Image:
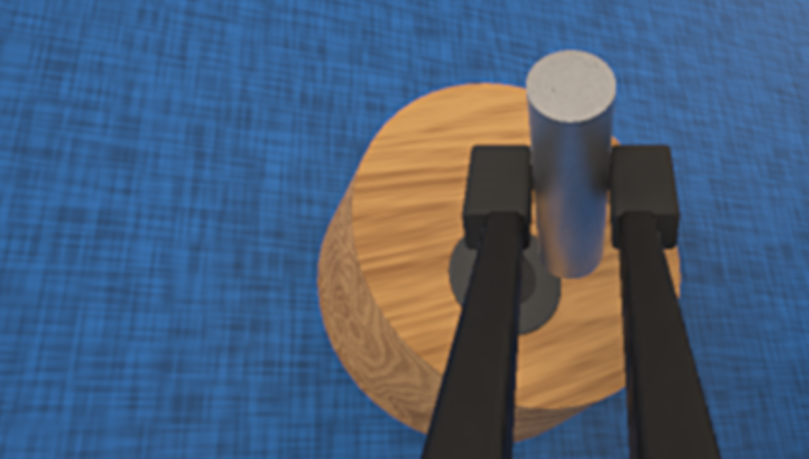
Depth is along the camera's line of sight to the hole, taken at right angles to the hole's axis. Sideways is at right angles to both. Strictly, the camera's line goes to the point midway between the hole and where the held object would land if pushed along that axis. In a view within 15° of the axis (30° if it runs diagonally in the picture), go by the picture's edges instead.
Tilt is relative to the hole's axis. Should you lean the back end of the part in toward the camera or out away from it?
away
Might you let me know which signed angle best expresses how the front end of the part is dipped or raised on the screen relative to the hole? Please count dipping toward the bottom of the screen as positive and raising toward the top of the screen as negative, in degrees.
+20°
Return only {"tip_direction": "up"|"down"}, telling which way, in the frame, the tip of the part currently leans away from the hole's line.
{"tip_direction": "down"}
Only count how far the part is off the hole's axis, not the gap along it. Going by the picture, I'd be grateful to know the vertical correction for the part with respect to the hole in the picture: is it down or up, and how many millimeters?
Up, 4.7 mm
